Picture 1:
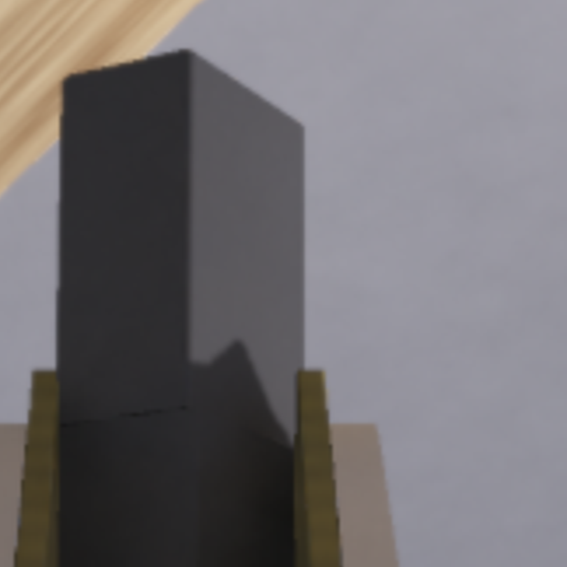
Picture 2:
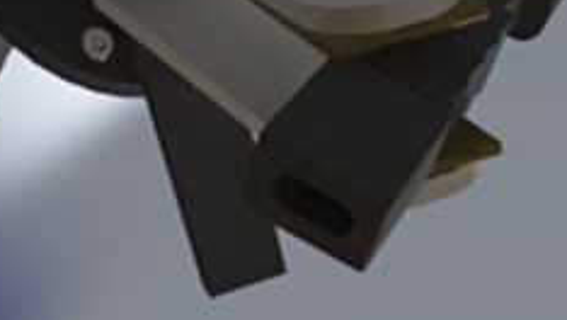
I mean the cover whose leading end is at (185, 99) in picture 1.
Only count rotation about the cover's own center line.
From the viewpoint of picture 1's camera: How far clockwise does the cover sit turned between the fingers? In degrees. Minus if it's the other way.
-31
